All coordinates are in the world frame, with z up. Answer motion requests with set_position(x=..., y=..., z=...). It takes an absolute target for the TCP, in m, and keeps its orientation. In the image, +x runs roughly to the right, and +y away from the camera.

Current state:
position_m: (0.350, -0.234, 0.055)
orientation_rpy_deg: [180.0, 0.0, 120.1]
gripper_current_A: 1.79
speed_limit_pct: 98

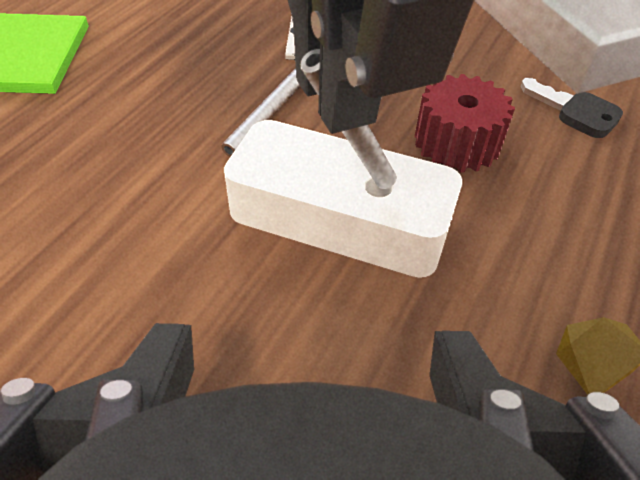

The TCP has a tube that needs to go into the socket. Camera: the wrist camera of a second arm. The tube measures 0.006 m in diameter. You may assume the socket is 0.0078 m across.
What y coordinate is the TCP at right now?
-0.234 m
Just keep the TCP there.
set_position(x=0.350, y=-0.234, z=0.055)
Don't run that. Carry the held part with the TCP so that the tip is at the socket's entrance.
set_position(x=0.348, y=-0.231, z=0.049)
